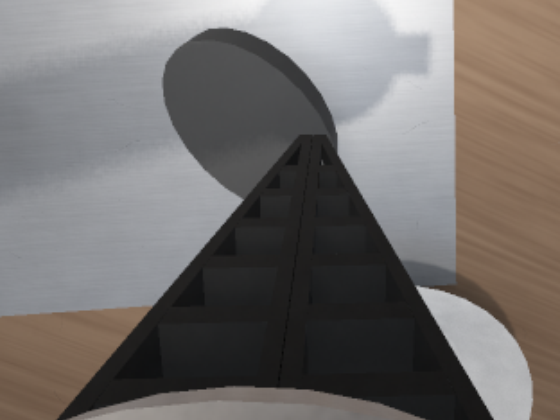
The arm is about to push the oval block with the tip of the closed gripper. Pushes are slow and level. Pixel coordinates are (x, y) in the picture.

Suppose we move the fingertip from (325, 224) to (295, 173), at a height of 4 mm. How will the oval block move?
It slides along with almost no turn.
